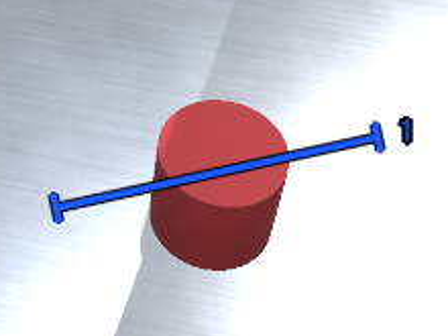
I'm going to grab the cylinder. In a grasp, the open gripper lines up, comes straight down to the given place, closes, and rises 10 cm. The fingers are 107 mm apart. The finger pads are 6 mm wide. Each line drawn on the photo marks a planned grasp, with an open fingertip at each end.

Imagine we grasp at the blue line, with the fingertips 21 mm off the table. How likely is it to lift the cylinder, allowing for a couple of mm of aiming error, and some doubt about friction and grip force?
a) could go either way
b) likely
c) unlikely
b
